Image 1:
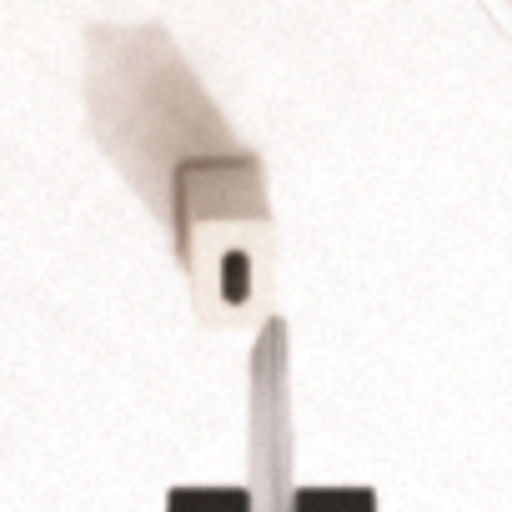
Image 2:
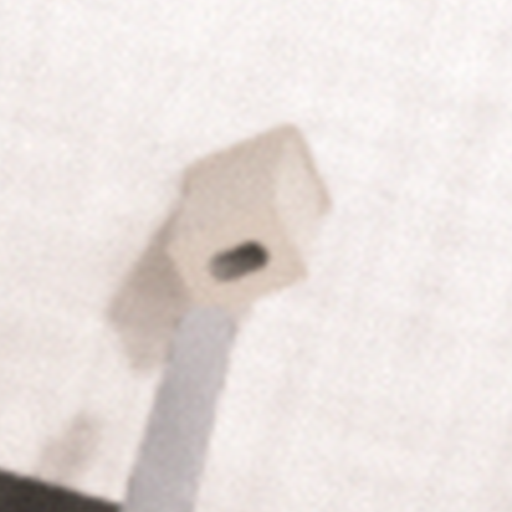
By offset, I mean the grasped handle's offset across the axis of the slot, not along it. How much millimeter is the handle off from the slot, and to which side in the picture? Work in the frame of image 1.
3.0 mm to the right
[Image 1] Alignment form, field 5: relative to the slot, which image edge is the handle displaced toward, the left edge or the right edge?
Right edge
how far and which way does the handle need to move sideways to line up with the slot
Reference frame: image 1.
3.0 mm left
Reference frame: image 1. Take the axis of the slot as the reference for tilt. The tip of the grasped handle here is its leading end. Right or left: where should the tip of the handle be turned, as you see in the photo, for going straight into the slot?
left
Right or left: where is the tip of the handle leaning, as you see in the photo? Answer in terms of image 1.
right
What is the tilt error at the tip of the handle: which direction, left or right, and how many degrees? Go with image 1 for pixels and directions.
Right, 3.8°
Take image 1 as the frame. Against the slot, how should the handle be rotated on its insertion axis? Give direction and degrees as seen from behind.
Anticlockwise 27.4°
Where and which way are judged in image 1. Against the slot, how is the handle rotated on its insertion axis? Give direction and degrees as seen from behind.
Clockwise 27.4°
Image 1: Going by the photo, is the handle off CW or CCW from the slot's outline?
It's off 27.4° CW.
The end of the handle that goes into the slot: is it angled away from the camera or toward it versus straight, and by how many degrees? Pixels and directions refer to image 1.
Away from the camera, 3.9°
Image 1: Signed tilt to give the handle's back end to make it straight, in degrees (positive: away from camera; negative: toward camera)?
+3.9°
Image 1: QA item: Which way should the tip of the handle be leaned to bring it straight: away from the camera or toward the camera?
The tip should be leaned 3.9° toward the camera.
